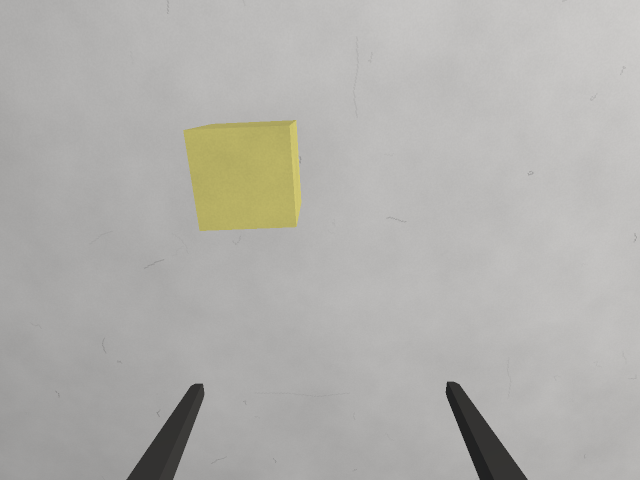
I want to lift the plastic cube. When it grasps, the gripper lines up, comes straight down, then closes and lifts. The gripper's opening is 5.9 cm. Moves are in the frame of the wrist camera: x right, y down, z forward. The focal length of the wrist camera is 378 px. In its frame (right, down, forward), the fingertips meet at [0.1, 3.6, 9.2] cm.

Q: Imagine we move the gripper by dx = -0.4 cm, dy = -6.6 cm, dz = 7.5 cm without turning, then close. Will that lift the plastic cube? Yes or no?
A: No
